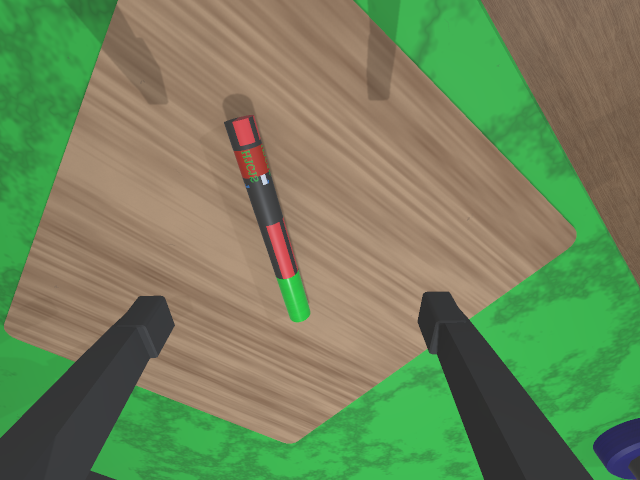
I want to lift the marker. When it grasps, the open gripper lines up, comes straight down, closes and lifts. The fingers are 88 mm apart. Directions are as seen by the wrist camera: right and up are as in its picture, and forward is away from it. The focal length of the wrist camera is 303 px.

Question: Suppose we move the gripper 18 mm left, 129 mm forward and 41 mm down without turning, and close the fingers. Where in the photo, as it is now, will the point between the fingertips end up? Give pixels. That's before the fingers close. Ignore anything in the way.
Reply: (285, 324)

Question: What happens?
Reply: The fingers miss it, and close on air.
